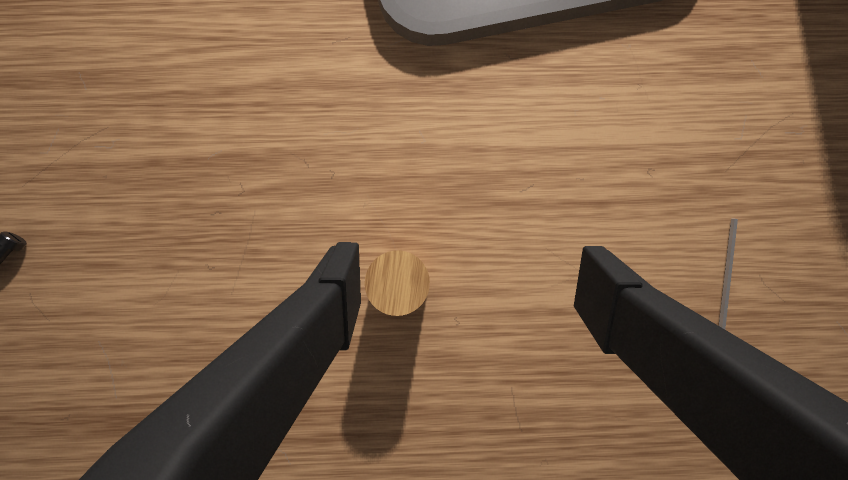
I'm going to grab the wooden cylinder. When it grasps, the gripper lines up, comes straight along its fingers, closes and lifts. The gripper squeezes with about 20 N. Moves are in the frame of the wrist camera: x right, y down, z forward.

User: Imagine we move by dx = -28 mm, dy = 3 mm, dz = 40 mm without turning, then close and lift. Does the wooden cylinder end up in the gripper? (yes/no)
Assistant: no
